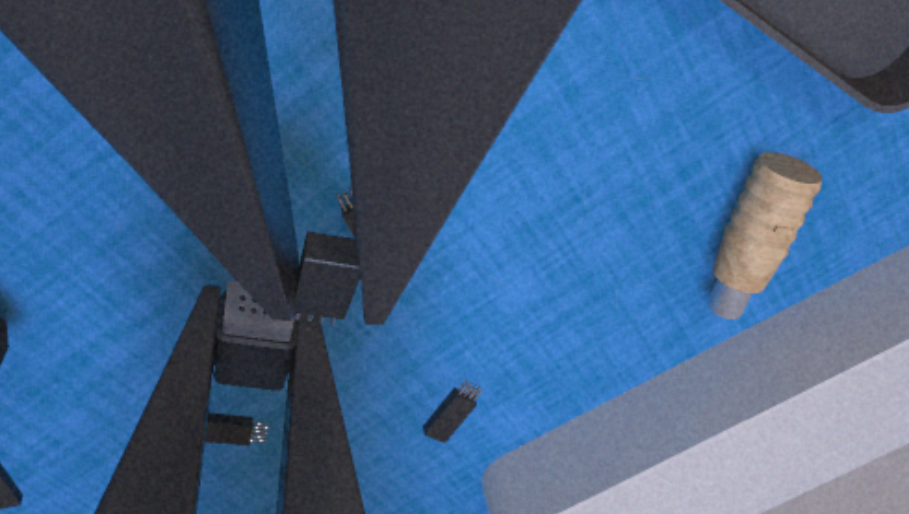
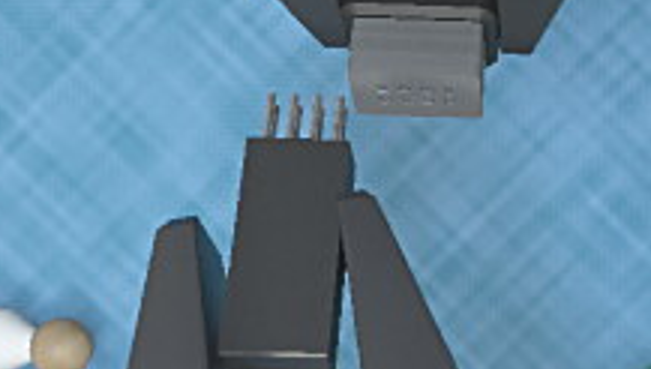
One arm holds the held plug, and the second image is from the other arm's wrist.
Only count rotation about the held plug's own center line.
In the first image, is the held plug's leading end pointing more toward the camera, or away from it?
away

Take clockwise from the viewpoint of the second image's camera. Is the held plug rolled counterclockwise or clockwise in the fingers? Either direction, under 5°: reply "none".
none
